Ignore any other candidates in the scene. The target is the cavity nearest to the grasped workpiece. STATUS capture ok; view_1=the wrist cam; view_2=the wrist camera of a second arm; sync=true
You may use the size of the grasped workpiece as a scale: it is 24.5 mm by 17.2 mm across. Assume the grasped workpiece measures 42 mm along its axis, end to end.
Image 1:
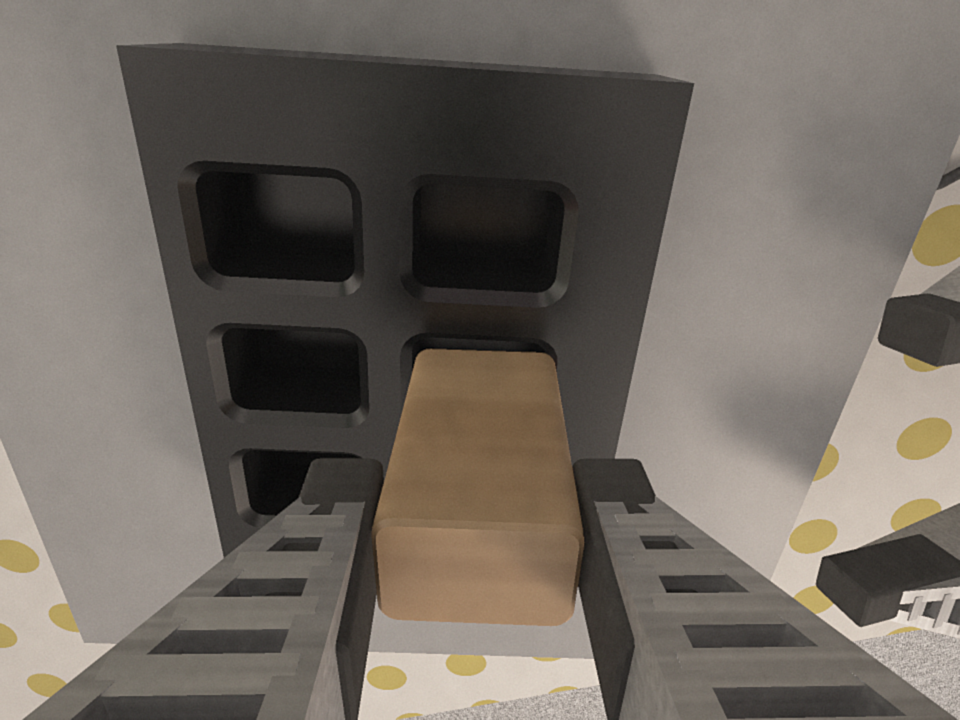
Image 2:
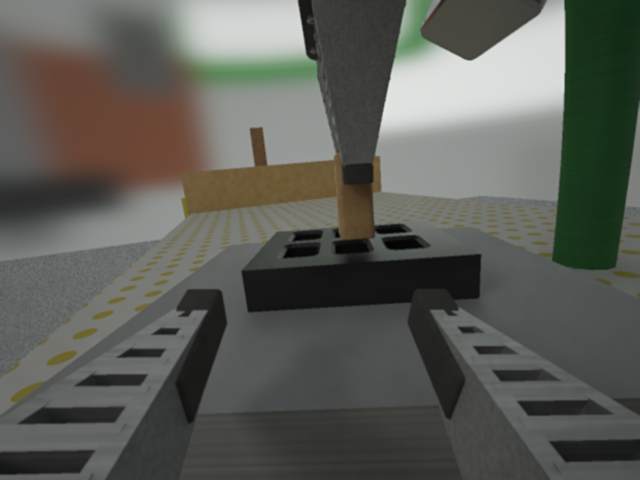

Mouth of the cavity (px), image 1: (477, 386)
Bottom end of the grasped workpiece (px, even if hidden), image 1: (484, 391)
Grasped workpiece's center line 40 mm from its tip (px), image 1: (476, 563)
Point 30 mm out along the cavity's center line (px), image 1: (477, 492)
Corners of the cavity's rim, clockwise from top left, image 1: (410, 341), (548, 348), (538, 428), (410, 422)
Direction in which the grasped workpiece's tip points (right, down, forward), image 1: [0.03, -0.48, 0.88]
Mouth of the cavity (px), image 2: (351, 245)
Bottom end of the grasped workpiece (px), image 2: (356, 235)
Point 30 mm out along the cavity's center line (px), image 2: (347, 190)
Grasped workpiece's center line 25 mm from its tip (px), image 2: (353, 188)
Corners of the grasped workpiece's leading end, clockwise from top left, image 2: (340, 232), (367, 230), (374, 238), (342, 240)
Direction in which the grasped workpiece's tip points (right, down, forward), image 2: [0.09, 0.98, 0.20]
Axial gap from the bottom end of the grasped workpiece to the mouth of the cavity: 0.6 cm
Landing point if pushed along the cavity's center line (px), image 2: (356, 246)
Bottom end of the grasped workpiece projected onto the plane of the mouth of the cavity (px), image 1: (484, 374)

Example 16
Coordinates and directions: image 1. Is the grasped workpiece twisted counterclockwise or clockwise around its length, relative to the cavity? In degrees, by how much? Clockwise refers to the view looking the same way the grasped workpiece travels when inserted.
Counterclockwise, 2.1 degrees

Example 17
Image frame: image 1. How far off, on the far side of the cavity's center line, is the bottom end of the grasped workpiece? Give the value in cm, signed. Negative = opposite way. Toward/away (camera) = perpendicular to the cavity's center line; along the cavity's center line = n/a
-0.3

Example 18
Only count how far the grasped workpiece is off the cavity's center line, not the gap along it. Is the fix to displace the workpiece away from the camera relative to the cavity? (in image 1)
Yes

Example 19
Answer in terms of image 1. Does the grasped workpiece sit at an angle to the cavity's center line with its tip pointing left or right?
Right

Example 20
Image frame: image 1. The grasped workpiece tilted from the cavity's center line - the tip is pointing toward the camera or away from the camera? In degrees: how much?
Away, 0.2 degrees

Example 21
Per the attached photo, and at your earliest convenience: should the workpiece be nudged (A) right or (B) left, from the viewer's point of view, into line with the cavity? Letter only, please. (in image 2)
B

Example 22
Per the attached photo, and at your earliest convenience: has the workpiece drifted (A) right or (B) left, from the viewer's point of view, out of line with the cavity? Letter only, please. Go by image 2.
A

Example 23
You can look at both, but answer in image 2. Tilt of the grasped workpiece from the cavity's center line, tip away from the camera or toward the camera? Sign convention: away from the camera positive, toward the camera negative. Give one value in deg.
-2.0

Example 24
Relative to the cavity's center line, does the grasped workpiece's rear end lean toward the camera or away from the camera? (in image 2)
Away
